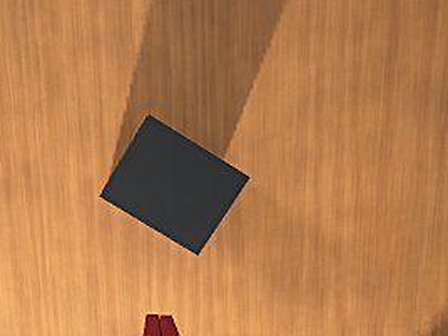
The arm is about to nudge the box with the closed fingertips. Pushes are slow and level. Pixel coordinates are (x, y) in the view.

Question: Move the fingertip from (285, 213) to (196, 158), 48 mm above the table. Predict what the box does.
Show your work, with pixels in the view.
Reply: In the view, it goes mostly left.
The center of mass is at (168, 178).
The push's line passes above the center of mass.
Pushing left, above the center of mass, turns it counterclockwise.
Answer: It slides, and turns counterclockwise by about 35° (seen from above).
